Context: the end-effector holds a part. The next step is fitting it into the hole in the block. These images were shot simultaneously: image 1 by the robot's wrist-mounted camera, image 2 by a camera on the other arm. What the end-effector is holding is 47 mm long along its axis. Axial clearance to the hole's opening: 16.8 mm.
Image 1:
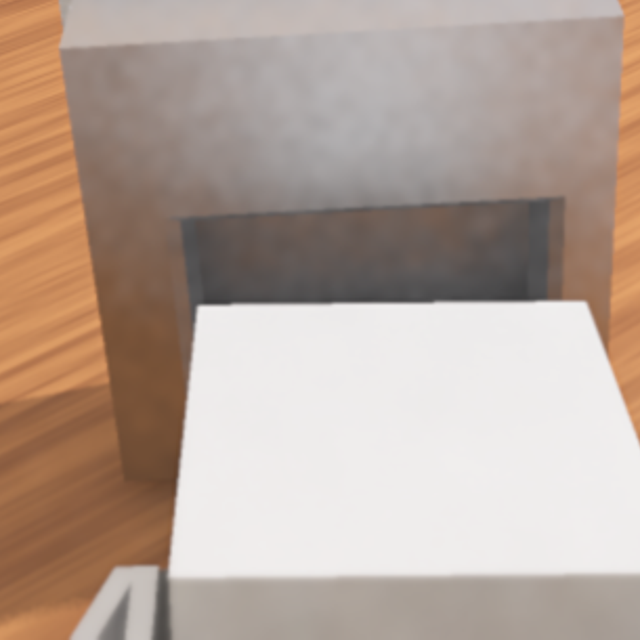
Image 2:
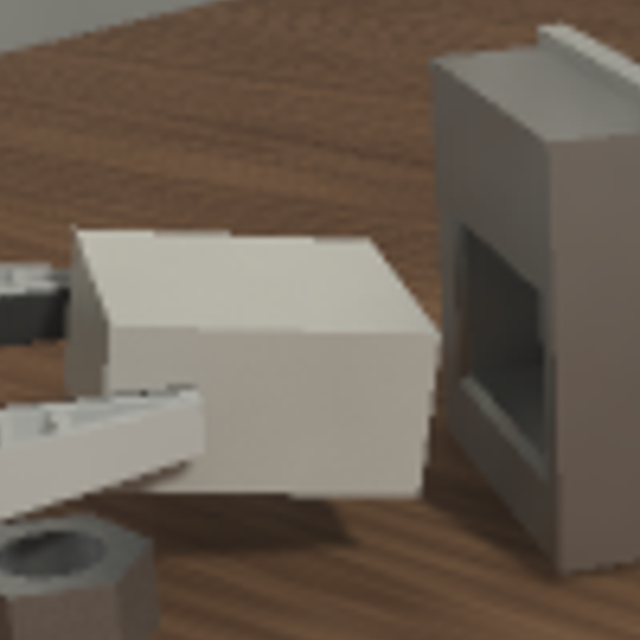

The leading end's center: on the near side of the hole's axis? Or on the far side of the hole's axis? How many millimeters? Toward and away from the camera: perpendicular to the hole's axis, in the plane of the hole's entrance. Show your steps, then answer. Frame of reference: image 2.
Image 2: leading end at [393, 362], hole at [496, 340]
Image 1: leading end at [390, 401], hole at [368, 306]
Let g be the gap along the axis, d the offset away from image 2's camera, and s the offset downward in image 2
s ≈ 1.2 mm
In image 2 it looks 15.9 mm out along the axis: 0.97 g + 0.26 d = 15.9
In image 1 it looks 1.6 mm across the axis (right is positive): -0.95 d + 0.31 s = 1.6
Solving: g = 16.7 mm, d = -1.3 mm
So: 1.3 mm to the near side
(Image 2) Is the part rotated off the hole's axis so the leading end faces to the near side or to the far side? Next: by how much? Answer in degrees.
3 degrees to the far side
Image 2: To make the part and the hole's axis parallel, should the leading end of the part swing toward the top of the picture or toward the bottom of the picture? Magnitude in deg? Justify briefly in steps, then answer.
Leading end at [393, 362]
30 mm back along its center line: [197, 357]
If it were straight, that would be at [197, 386]
The difference has a component of 29.3 px toward the top of the picture
At about 6.74 px/mm, that's 29.3 / 6.74 = 4.3 mm
Its rear end leans asin(4.3 / 30) = 8° that way, so its leading end points toward the bottom of the picture
So: 8 degrees up
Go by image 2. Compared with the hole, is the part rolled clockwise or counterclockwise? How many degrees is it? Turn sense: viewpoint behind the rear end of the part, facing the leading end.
3 degrees clockwise
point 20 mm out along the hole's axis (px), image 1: [377, 416]
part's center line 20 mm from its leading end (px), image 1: [402, 507]
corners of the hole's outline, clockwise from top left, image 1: [179, 228], [551, 208], [547, 380], [198, 398]
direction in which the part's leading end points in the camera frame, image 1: [0.00, -0.35, 0.94]
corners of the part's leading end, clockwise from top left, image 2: [369, 240], [441, 334], [419, 495], [352, 386]
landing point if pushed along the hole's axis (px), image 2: [500, 348]
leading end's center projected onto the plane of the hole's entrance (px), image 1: [382, 310]
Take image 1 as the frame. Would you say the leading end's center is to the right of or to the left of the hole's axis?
right
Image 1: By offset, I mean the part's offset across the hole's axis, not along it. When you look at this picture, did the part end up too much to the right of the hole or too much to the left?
right
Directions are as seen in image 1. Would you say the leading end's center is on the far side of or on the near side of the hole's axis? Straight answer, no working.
far side
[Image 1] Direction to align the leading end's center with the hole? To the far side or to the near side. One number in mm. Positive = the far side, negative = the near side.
-0.8
